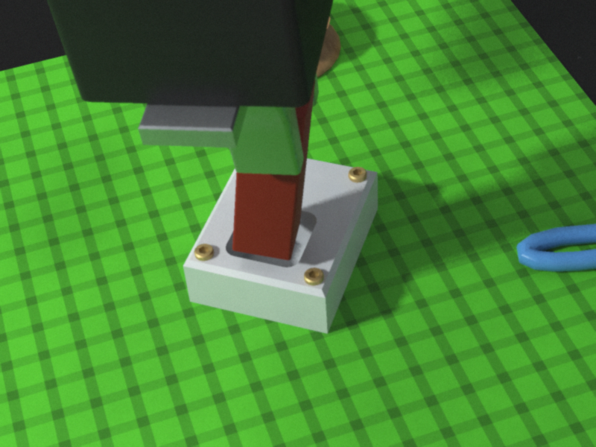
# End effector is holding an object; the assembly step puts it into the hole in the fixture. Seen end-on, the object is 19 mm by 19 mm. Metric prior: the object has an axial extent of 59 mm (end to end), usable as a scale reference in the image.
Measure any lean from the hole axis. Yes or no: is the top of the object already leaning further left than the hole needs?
no
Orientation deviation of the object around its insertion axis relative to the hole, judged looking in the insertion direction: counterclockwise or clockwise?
counterclockwise
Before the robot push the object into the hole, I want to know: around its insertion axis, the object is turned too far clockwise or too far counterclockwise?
Too far counterclockwise
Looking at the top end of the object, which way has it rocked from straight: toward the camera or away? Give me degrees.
Away from the camera, 2°
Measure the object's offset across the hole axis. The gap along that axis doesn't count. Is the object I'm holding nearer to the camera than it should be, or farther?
It's nearer than it should be.
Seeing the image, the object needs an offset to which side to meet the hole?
The right
